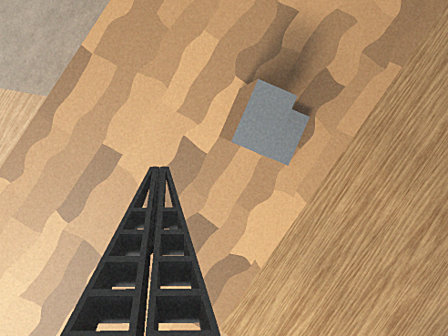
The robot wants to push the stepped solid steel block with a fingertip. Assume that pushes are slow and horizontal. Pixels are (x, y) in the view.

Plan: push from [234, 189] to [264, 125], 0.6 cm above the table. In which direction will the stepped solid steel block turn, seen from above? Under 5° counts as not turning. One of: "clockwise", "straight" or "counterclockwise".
counterclockwise
